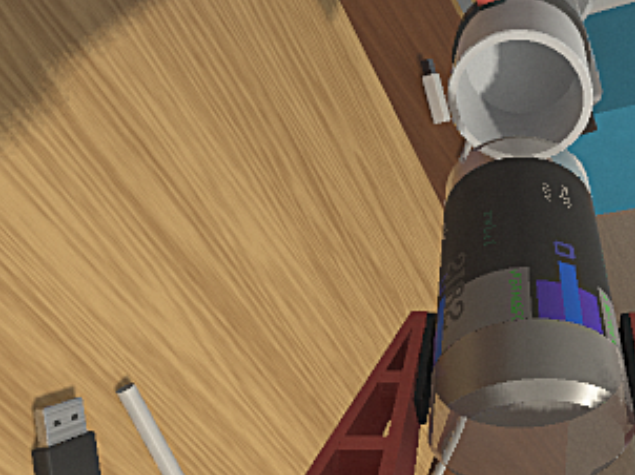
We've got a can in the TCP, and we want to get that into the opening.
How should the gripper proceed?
Tilt the can's tail end 3.4° left and 6.7° towards the camera, pivoting on its leading end. Move the can 6.4 mm towards the camera. Then push it straight in.
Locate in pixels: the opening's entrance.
[520, 101]
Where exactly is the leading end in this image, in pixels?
[517, 187]
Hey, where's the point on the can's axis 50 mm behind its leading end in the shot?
[530, 392]
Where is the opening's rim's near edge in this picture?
[522, 39]
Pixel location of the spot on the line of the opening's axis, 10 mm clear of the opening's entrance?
[519, 119]
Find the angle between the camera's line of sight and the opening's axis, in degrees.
25.6°
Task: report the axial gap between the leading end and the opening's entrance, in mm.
30.4 mm
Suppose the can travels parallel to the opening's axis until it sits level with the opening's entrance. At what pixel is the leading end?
[519, 123]
